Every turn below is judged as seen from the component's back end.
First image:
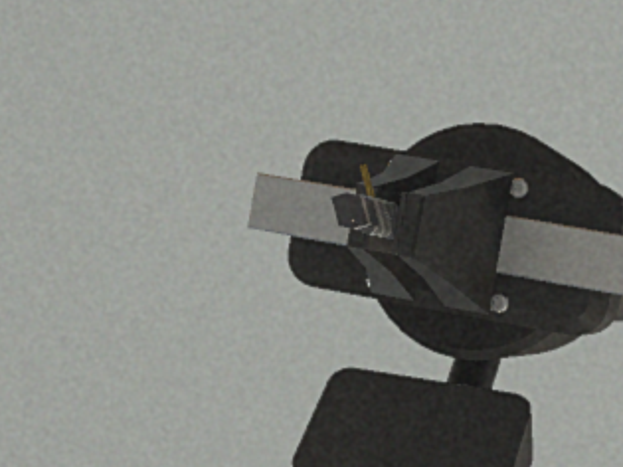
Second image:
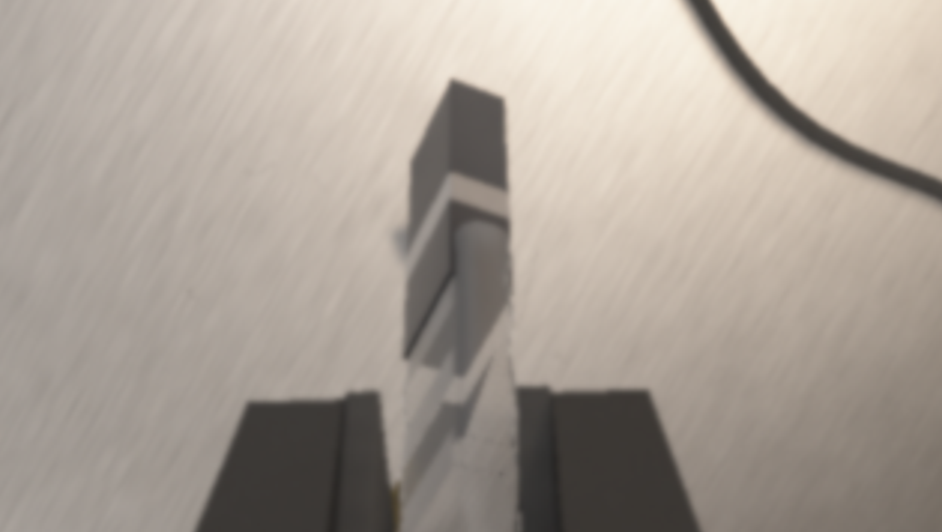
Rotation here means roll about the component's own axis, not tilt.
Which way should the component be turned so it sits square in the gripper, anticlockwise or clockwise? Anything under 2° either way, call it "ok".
anticlockwise
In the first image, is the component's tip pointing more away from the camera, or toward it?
toward
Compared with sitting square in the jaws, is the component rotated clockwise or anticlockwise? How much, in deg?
26° clockwise
